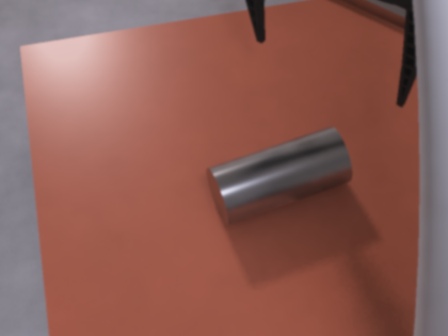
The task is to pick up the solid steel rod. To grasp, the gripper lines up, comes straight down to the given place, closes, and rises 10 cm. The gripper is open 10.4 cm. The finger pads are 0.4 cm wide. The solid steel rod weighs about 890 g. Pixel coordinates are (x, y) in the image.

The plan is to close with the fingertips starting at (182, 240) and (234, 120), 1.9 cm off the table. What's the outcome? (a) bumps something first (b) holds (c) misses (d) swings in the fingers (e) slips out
e
